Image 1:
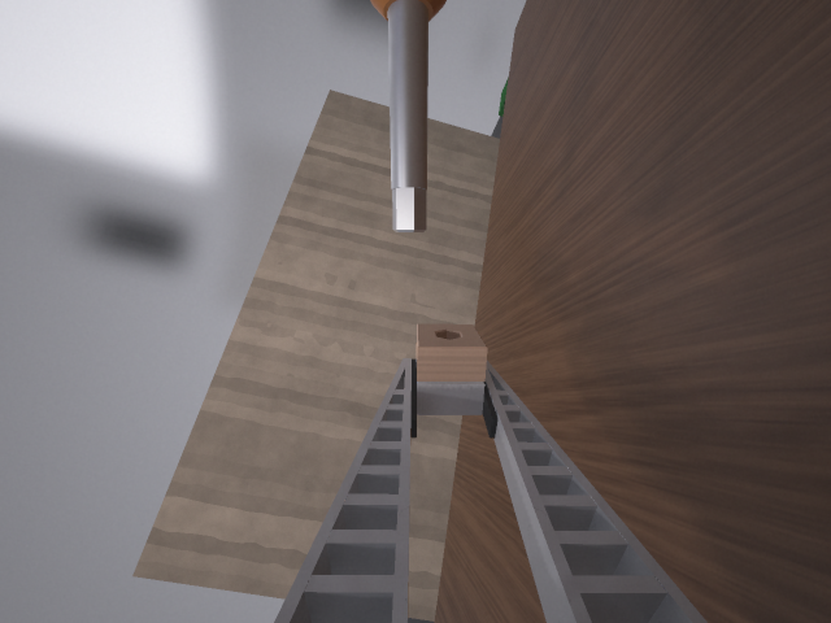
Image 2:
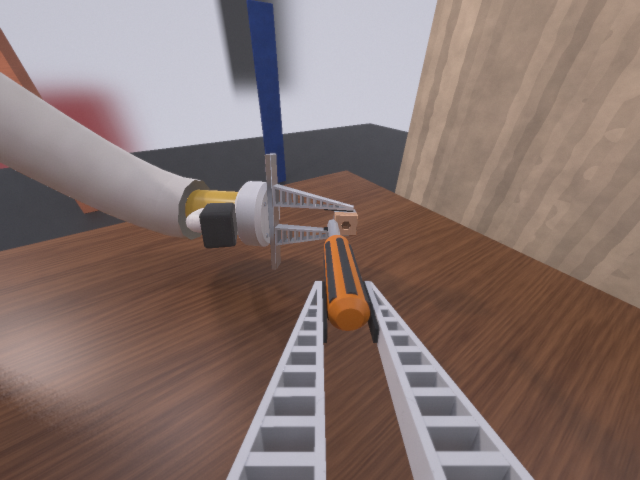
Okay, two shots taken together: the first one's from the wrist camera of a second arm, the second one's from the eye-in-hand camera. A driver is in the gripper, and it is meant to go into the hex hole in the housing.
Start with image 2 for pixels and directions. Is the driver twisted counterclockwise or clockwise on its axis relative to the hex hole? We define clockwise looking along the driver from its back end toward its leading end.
counterclockwise
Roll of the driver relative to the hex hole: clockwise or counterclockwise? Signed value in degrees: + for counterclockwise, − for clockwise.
16
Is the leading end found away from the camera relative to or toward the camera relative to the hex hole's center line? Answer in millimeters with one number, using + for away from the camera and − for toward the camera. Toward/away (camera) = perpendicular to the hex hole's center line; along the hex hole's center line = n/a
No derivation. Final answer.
-17.0
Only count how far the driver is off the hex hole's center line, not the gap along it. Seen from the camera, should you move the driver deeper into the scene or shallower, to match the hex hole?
Deeper
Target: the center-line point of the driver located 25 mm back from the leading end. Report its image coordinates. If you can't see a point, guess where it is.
[334, 234]
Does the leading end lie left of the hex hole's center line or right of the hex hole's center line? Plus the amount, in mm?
11.7 mm left
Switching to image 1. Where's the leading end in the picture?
[409, 232]
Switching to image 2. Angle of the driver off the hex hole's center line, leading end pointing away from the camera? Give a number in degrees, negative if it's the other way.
1
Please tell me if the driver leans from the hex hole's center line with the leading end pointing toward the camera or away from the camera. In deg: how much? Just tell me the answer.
1 degree away
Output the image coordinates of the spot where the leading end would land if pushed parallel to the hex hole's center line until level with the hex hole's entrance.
[330, 212]
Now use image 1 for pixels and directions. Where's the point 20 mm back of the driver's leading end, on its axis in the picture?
[409, 144]
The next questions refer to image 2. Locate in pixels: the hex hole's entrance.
[346, 225]
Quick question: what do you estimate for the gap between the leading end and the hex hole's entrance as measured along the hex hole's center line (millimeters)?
33.1
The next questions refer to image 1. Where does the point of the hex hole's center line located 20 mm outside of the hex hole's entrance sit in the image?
[450, 274]
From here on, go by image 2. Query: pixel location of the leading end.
[332, 223]
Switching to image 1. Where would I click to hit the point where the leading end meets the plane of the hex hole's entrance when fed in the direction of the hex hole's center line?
[408, 353]
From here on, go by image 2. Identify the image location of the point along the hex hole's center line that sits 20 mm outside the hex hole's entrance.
[348, 232]
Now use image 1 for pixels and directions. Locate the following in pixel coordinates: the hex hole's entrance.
[448, 334]
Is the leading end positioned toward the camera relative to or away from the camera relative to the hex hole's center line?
toward
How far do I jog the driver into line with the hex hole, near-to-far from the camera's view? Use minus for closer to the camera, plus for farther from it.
+16.8 mm
